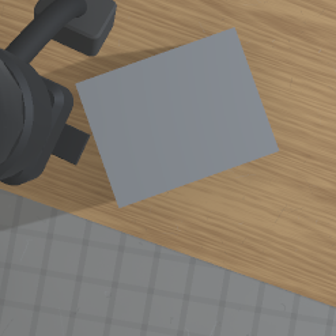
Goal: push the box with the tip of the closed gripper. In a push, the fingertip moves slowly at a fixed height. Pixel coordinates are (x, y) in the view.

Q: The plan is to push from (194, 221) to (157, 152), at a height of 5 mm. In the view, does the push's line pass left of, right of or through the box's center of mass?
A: Left of it

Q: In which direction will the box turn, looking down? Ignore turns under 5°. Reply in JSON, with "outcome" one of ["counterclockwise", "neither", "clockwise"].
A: {"outcome": "clockwise"}
